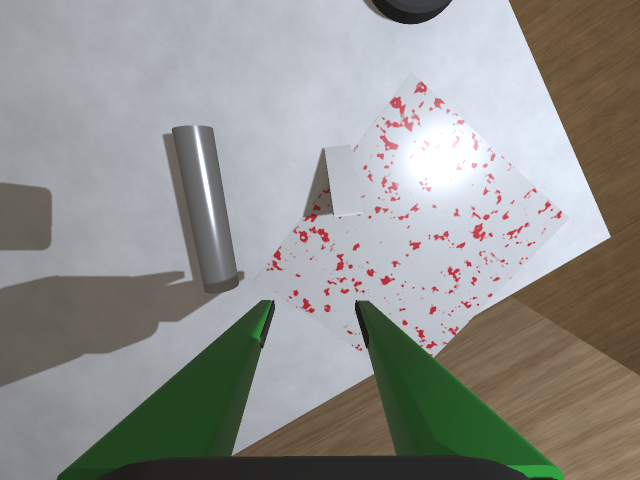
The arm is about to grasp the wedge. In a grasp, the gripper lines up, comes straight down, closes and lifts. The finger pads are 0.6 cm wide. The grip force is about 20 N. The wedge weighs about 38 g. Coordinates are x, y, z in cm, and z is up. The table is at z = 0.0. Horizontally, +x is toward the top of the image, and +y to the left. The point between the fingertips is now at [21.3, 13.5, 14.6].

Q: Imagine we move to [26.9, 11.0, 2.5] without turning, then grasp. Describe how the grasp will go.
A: It's held firmly, and lifts cleanly.
